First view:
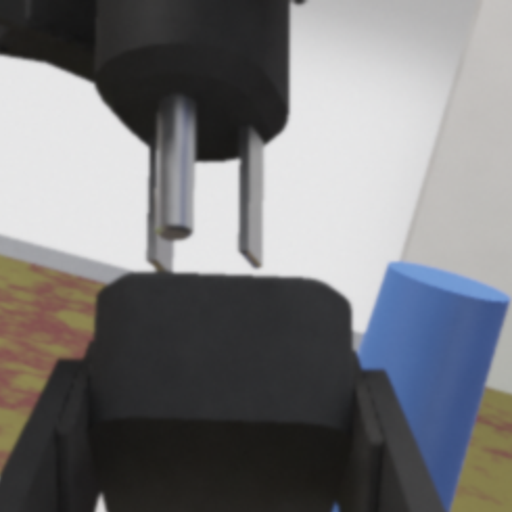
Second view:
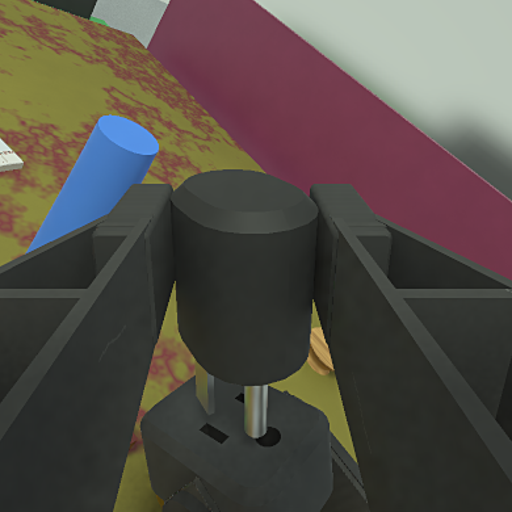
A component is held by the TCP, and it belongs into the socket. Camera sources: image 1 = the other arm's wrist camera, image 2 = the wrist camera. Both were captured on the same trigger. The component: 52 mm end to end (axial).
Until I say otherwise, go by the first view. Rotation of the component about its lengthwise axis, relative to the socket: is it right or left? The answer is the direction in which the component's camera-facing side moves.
Left
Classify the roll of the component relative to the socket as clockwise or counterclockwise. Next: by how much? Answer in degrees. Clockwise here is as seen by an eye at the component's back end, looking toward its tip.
19.5° clockwise
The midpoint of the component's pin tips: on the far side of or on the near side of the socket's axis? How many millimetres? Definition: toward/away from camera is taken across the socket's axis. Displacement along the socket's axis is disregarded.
3 mm to the near side
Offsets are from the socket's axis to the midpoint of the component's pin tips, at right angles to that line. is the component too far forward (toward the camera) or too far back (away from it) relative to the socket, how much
too far forward, 3 mm
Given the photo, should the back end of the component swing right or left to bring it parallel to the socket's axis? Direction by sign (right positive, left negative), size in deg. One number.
0.9
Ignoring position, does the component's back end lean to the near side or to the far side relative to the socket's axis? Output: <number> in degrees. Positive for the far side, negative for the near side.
-8.4
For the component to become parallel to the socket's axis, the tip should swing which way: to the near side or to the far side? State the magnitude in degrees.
8.4° to the near side
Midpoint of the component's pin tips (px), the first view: (191, 252)
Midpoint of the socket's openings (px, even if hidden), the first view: (220, 322)
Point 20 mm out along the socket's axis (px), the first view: (225, 186)
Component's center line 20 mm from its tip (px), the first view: (194, 107)
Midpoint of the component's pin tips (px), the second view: (241, 410)
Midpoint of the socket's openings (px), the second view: (248, 425)
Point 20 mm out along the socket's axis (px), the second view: (239, 350)
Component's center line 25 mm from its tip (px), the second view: (241, 313)
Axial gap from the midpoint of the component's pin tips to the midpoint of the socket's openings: 8 mm
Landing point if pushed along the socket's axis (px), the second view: (245, 441)
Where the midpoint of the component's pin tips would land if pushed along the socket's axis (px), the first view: (188, 311)
